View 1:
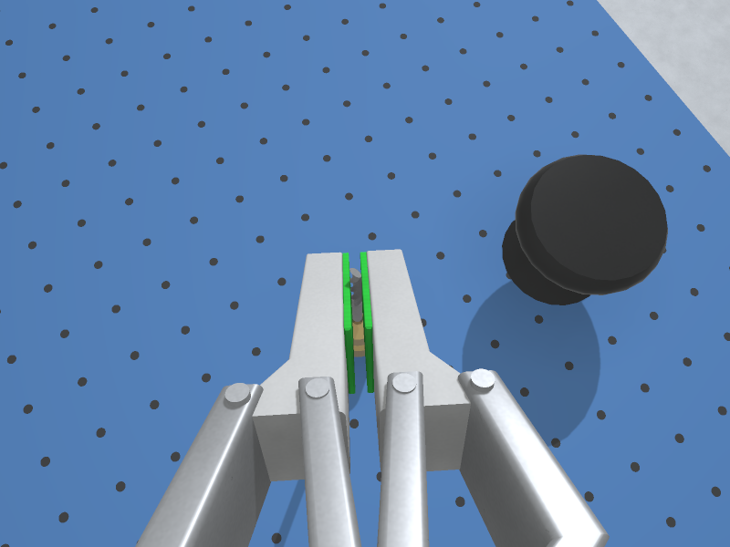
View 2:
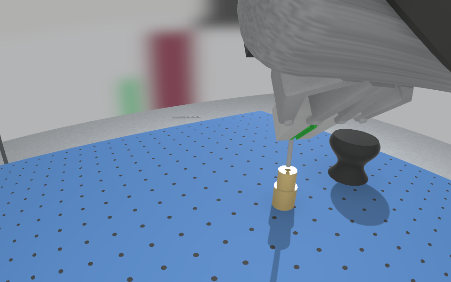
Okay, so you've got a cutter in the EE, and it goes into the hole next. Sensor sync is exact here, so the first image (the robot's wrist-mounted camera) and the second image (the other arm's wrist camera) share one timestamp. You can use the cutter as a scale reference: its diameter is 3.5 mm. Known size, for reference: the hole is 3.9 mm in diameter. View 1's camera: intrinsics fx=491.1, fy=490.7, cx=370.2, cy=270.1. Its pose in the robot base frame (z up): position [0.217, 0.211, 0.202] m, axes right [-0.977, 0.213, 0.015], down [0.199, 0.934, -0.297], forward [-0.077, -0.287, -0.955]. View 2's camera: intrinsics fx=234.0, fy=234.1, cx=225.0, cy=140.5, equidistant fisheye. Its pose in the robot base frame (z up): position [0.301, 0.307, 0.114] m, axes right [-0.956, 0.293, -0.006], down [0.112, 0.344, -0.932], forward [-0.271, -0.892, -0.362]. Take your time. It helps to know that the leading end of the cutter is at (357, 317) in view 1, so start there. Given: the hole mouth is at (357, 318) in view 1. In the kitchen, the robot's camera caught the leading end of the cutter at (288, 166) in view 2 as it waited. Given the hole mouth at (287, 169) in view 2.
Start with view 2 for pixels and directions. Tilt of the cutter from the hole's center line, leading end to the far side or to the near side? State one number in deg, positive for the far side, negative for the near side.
0.1
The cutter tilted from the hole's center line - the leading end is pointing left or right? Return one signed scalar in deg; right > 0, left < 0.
-0.1
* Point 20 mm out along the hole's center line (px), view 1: (356, 305)
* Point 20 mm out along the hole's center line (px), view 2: (290, 145)
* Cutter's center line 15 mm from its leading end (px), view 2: (290, 148)
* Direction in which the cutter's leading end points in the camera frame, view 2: [0.00, 0.93, 0.36]
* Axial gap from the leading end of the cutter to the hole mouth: 2.5 mm
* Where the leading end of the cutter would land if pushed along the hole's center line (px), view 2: (287, 169)
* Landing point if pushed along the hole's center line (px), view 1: (357, 318)
